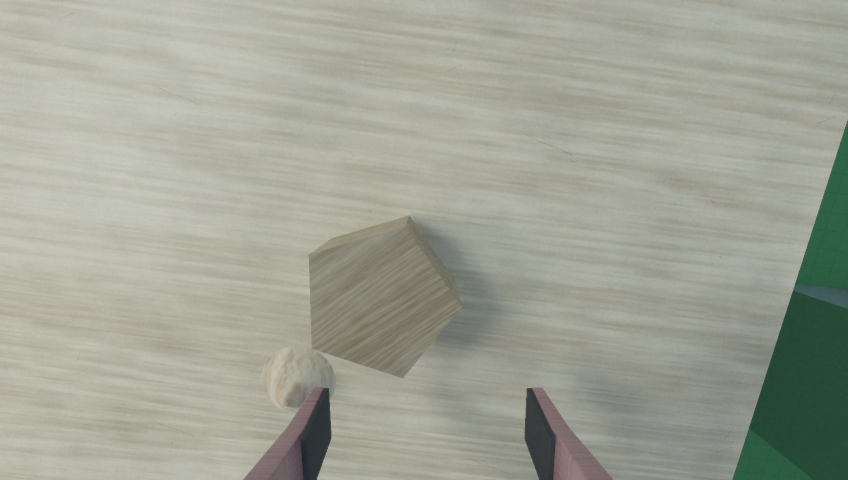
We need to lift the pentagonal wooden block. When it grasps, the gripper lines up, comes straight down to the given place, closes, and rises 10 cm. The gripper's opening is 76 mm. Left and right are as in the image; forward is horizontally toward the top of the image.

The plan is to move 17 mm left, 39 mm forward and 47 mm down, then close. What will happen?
It's held firmly, and lifts cleanly.

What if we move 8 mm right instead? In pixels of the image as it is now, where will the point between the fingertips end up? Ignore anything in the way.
(448, 413)

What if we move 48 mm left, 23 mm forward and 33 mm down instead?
(324, 323)

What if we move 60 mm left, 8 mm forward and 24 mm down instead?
(294, 362)

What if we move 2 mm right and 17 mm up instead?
(434, 443)

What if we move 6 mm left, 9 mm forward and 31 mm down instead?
(414, 354)

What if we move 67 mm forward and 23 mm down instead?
(427, 234)
